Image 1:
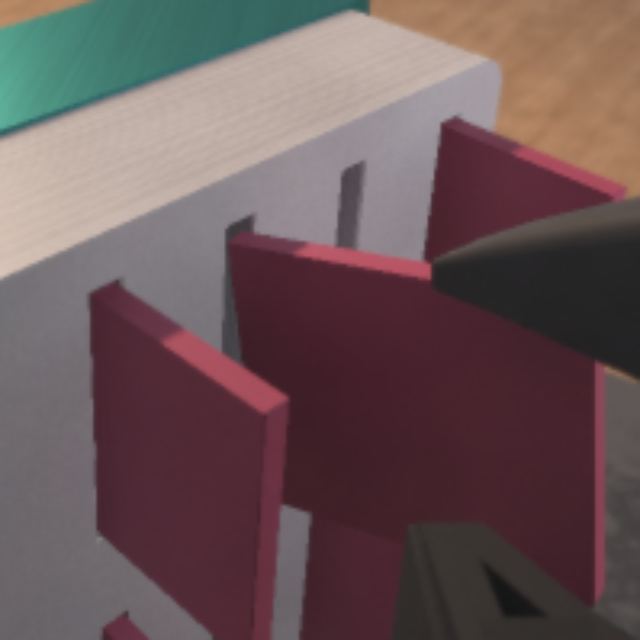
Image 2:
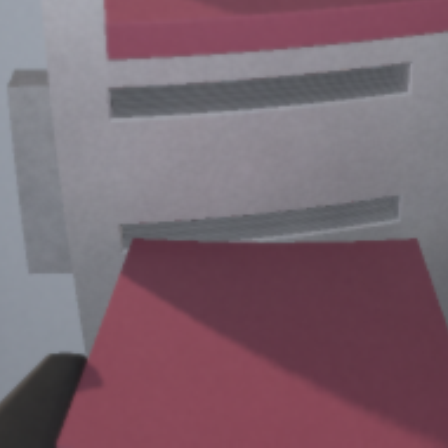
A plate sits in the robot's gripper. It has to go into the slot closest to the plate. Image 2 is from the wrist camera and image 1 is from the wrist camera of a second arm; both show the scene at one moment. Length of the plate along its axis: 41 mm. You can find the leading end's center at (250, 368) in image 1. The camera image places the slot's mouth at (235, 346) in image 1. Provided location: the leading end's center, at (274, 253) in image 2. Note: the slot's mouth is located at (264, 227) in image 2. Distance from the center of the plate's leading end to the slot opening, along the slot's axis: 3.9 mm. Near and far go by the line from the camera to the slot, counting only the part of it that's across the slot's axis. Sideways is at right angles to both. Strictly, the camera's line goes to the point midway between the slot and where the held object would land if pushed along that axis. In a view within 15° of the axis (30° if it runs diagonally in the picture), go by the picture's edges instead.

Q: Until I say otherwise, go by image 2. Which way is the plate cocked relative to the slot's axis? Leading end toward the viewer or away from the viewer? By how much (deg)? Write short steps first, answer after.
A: Leading end at (274, 253)
30 mm back along its center line: (272, 398)
If it were straight, that would be at (337, 435)
The difference has a component of 44.2 px toward the viewer
At about 6.11 px/mm, that's 44.2 / 6.11 = 7.2 mm
Its back end leans asin(7.2 / 30) = 14° that way, so its leading end points away from the viewer
Final answer: away, 14°
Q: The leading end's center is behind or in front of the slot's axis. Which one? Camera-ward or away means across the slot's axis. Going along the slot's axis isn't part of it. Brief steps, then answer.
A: Image 2: leading end at (274, 253), slot at (264, 227)
Image 1: leading end at (250, 368), slot at (235, 346)
Let g be the gap along the axis, d the offset away from image 2's camera, and s the offset to the right in image 2
s ≈ 0.2 mm
In image 2 it looks 3.5 mm out along the axis: 0.63 g + 0.77 d = 3.5
In image 1 it looks 2.9 mm out along the axis: 0.83 g - 0.27 d + 0.48 s = 2.9
Solving: g = 3.8 mm, d = 1.4 mm
Final answer: behind
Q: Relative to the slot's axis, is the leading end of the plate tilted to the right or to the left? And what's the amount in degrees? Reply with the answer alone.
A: right, 8°
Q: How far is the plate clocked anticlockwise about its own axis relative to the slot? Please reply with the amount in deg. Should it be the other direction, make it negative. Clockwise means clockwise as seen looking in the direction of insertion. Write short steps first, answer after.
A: Across its leading end, its midline runs from (133, 248) to (416, 249)
Matched to the slot, that would run from (133, 250) to (416, 247)
So it's rolled about 1° clockwise
Final answer: -1
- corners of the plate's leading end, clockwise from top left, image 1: (225, 242), (242, 230), (272, 481), (258, 496)
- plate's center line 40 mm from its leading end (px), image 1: (591, 456)
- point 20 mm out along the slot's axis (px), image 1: (363, 429)
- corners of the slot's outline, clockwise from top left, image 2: (122, 226), (400, 196), (398, 220), (124, 250)
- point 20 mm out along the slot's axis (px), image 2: (300, 334)
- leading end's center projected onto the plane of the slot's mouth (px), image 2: (268, 234)
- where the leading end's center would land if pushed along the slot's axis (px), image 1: (227, 353)
